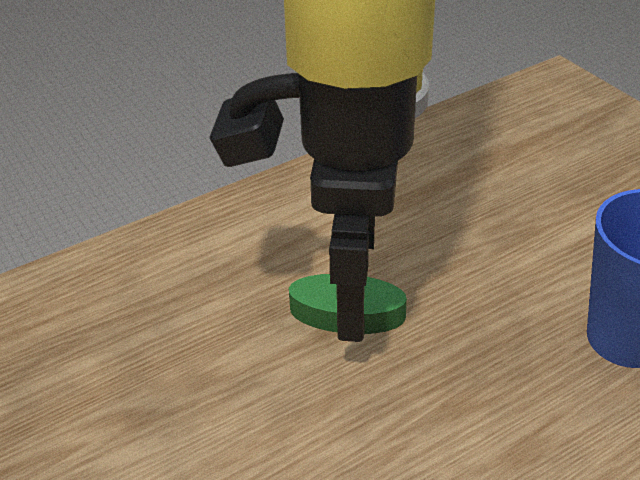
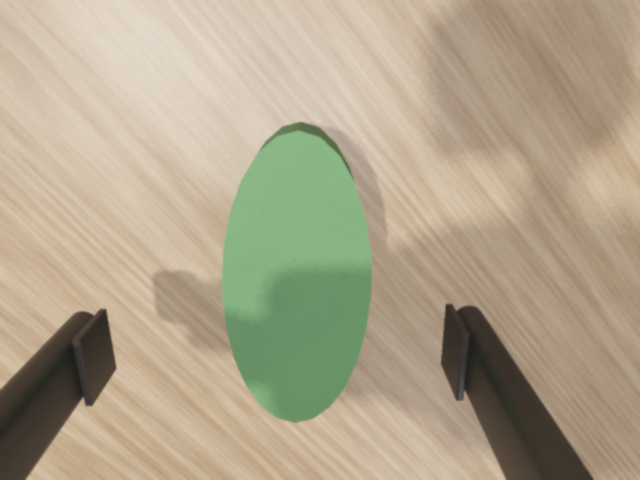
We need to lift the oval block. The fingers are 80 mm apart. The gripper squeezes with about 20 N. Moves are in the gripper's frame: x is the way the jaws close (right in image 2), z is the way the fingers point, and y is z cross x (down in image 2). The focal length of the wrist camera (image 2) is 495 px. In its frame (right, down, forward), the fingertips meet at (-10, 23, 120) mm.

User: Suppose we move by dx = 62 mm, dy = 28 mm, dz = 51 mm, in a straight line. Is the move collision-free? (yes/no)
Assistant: no

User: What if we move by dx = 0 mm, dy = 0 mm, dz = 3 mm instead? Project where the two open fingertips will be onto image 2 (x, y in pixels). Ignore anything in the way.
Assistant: (117, 331) and (439, 326)
